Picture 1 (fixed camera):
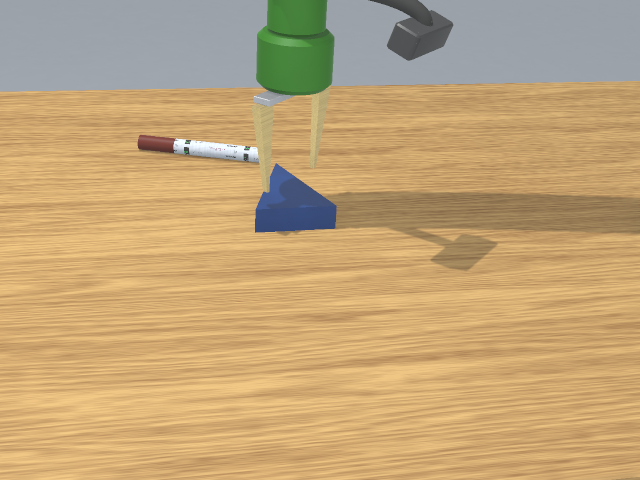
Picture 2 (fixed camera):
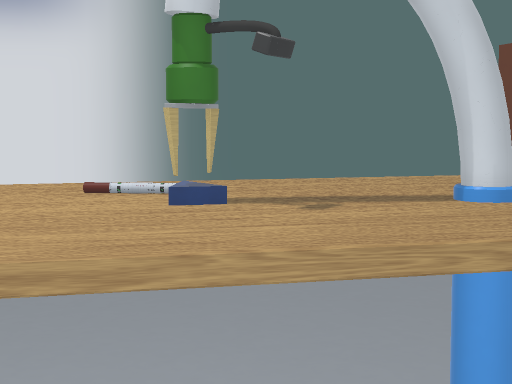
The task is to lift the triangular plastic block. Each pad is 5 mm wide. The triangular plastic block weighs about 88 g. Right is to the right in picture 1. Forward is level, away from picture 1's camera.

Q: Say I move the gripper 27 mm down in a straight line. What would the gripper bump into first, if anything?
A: The triangular plastic block
